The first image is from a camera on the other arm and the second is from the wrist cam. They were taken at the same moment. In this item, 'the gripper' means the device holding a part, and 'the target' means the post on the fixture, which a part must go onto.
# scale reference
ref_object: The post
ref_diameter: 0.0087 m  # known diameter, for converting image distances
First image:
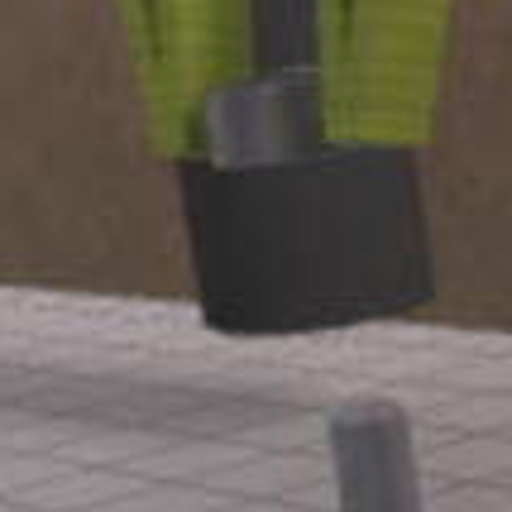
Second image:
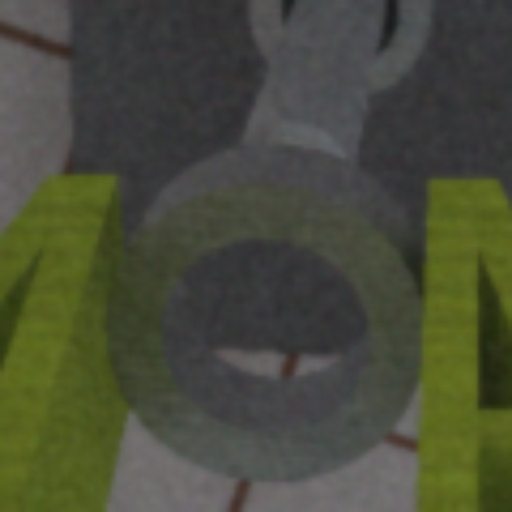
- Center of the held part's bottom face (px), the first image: (292, 151)
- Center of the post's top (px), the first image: (364, 404)
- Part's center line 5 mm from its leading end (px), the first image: (284, 106)
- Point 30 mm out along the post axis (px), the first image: (322, 133)
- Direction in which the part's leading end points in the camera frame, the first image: [0.18, 0.98, 0.04]
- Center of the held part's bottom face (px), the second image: (278, 287)
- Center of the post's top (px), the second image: (290, 183)
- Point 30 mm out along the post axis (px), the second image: (243, 345)
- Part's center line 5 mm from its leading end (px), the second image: (270, 317)
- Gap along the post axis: 0.029 m
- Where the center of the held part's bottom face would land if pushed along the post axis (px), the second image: (317, 141)
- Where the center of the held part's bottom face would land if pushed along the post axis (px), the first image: (333, 411)
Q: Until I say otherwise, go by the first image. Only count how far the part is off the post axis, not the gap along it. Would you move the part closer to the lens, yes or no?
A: No
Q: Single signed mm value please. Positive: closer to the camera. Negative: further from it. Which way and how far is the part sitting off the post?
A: 2
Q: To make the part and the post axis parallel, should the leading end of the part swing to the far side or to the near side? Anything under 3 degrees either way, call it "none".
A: none
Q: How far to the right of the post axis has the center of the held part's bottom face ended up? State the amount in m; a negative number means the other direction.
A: -0.003
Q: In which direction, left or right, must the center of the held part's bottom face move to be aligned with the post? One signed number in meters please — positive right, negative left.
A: 0.003
